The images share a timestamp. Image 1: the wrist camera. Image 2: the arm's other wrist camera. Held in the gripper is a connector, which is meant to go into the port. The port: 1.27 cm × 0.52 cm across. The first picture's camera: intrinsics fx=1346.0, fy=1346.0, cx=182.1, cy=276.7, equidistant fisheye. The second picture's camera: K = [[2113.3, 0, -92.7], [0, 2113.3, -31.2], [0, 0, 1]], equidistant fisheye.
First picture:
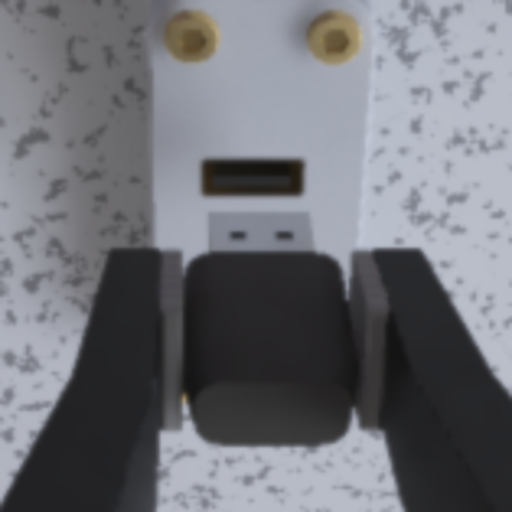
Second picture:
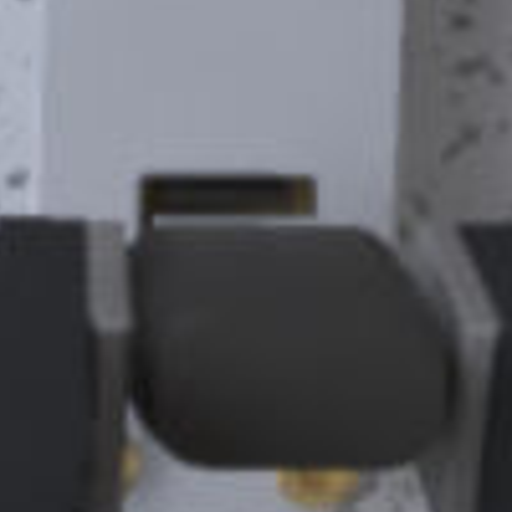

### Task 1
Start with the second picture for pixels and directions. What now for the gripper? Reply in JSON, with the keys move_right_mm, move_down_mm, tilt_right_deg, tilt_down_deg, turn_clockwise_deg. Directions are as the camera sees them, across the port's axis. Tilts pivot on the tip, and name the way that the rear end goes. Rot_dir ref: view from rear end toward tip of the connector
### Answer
{"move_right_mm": 0.1, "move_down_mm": -0.1, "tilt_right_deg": 0, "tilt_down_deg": 0, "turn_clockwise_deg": 0}
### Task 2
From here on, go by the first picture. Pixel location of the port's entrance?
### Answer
(252, 177)
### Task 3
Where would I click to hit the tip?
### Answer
(258, 226)
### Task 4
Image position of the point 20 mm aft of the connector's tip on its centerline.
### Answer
(266, 325)
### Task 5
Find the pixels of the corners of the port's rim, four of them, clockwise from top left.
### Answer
(202, 159), (304, 159), (302, 196), (201, 195)
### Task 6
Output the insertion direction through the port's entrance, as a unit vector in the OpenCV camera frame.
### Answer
[0.00, -0.55, 0.83]
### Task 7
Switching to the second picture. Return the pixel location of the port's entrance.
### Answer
(226, 211)
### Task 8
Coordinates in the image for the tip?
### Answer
(238, 249)
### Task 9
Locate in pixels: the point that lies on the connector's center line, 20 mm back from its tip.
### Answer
(270, 325)
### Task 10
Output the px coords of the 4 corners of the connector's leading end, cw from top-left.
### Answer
(152, 215), (327, 217), (323, 281), (150, 279)
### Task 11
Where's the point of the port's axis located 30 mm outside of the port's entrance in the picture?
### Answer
(268, 316)
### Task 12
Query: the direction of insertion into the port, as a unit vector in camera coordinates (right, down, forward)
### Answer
[0.06, -0.10, 0.99]
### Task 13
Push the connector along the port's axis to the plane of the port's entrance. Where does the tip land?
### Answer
(224, 212)
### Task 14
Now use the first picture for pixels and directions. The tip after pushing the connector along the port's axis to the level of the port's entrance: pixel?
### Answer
(254, 177)
